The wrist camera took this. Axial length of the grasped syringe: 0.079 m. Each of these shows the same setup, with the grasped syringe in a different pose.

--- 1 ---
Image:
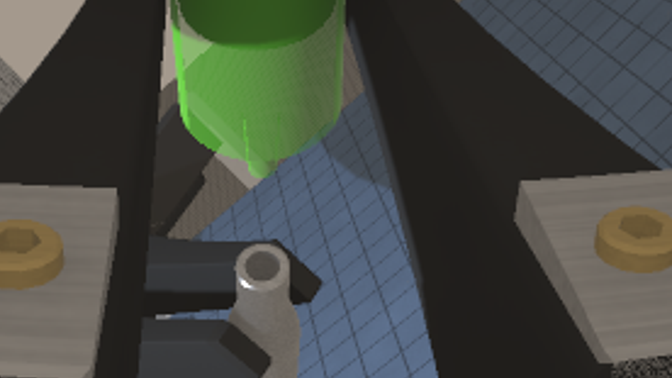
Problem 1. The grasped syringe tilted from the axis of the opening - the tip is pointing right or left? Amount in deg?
0 degrees
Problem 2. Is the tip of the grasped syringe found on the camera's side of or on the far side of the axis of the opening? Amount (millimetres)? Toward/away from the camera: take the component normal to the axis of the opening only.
Far side, 3.9 mm
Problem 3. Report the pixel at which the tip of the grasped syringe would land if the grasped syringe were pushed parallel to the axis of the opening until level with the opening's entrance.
(263, 245)

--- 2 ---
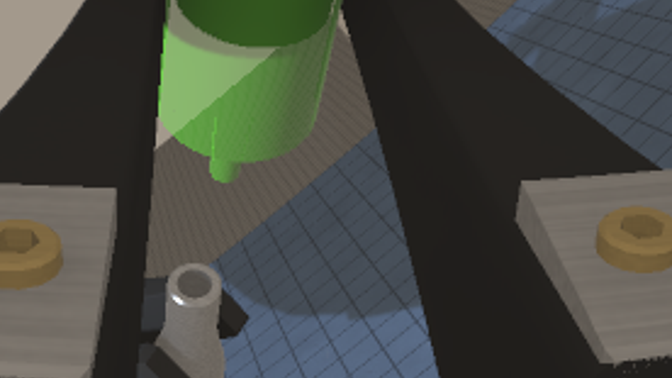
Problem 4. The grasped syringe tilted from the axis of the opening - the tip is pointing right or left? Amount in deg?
Left, 3 degrees
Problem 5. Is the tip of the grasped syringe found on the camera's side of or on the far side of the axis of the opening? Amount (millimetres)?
Far side, 2.4 mm
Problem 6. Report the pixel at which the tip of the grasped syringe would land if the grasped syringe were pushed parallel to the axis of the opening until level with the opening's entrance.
(213, 272)

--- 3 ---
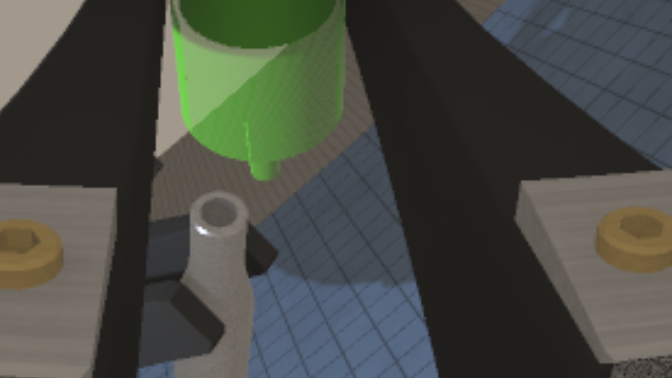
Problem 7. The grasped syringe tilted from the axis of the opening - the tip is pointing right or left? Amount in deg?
Right, 5 degrees
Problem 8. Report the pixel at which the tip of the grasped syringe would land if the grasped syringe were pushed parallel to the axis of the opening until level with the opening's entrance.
(261, 212)

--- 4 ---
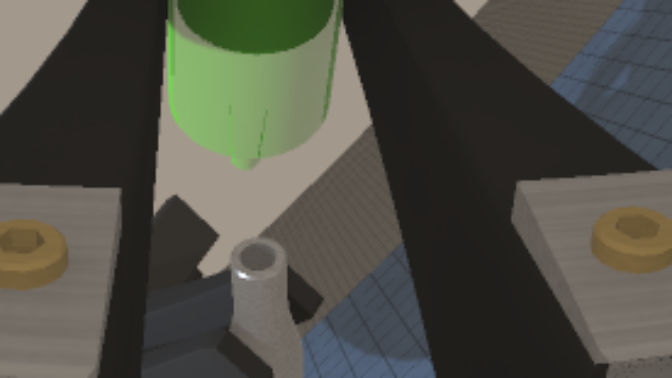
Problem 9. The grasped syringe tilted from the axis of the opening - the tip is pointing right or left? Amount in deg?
Left, 5 degrees
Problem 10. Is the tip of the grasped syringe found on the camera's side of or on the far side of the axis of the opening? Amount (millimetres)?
Far side, 3.7 mm
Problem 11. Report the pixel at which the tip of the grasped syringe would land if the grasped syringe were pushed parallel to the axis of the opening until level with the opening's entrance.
(250, 239)

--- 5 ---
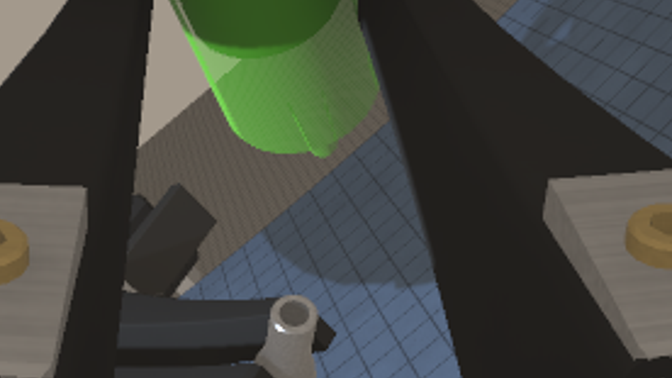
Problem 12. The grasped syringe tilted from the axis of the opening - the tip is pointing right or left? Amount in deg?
Right, 17 degrees
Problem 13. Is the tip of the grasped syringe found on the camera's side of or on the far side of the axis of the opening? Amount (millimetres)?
Camera's side, 2.1 mm
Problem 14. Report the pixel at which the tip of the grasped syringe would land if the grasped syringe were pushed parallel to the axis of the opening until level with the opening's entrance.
(294, 323)

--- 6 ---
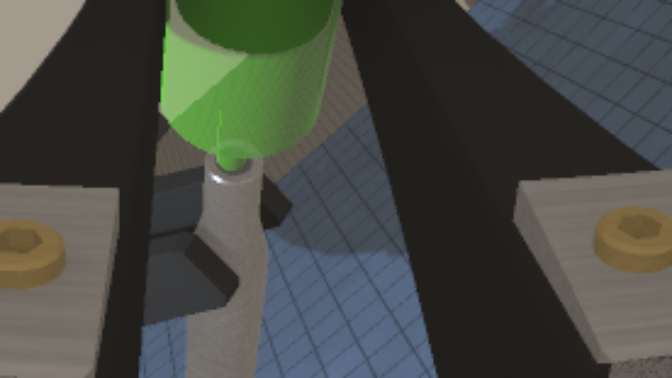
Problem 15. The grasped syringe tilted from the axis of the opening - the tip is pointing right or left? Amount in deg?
Left, 3 degrees
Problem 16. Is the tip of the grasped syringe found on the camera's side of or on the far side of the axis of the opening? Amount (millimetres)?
Camera's side, 1.4 mm
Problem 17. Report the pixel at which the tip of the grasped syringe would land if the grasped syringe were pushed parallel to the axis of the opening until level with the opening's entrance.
(230, 167)

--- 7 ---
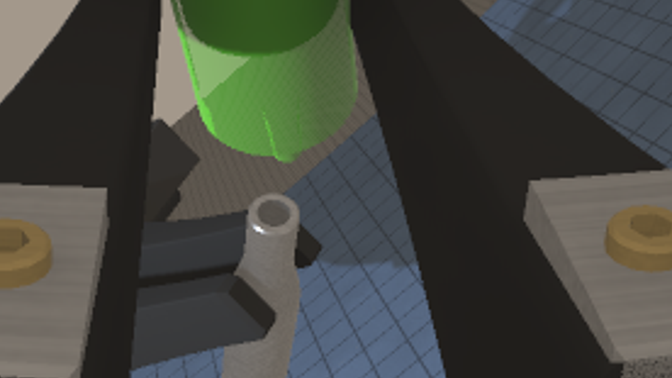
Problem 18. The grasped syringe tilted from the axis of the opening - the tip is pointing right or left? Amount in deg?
Right, 9 degrees
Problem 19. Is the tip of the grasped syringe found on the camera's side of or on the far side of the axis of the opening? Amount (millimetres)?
Camera's side, 6.8 mm
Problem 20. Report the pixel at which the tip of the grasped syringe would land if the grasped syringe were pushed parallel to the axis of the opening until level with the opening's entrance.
(276, 246)

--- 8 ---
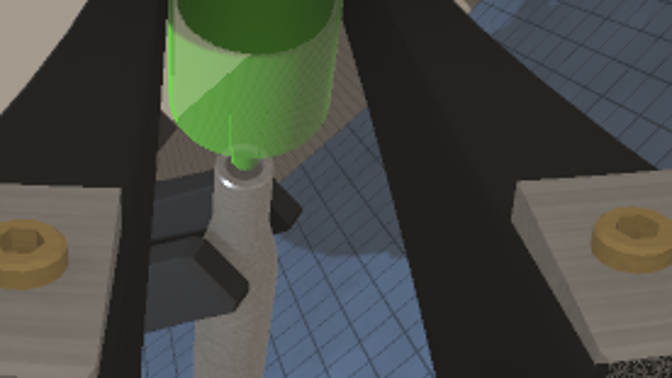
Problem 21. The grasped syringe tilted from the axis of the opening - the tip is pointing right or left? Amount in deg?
0 degrees
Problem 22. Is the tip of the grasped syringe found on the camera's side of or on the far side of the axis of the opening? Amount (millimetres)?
0.0 mm
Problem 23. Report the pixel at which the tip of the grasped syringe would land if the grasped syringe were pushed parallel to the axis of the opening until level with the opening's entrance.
(244, 164)
